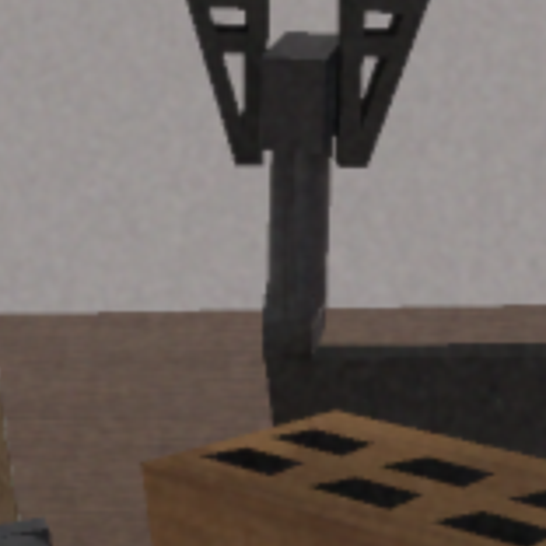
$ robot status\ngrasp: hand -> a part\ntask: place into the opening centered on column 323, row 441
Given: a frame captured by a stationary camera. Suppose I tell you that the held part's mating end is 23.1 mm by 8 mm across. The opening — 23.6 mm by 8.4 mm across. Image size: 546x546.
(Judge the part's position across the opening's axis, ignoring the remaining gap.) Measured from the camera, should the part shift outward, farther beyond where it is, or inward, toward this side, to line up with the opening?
Outward
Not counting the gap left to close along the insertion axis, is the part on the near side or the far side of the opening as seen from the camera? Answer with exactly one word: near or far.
near
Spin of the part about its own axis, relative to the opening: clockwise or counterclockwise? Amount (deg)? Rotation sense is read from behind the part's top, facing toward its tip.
Clockwise, 40°
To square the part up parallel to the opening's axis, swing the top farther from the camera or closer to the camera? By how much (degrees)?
Farther, 4°
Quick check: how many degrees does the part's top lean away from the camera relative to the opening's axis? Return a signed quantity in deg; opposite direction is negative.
-4
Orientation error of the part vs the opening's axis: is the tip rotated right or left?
Left
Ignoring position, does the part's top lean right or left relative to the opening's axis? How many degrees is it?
Right, 8°
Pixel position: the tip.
(295, 343)
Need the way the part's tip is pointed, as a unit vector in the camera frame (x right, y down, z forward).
[-0.04, 0.97, 0.26]
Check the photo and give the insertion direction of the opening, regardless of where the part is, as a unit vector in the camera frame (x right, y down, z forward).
[0.11, 0.97, 0.20]
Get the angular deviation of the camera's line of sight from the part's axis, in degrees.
75°
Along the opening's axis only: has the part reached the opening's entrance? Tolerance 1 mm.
No
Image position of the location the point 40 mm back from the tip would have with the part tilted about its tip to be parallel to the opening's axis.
(266, 105)
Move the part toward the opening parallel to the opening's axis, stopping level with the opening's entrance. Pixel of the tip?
(309, 462)
